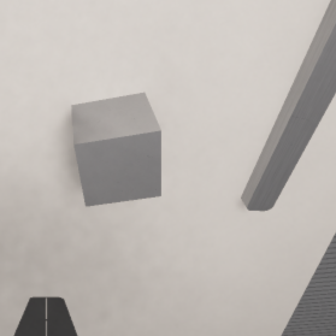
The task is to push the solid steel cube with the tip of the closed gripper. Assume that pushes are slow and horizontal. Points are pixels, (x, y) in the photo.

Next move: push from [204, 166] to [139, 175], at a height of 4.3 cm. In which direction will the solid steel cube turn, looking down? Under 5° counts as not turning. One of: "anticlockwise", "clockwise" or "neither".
clockwise
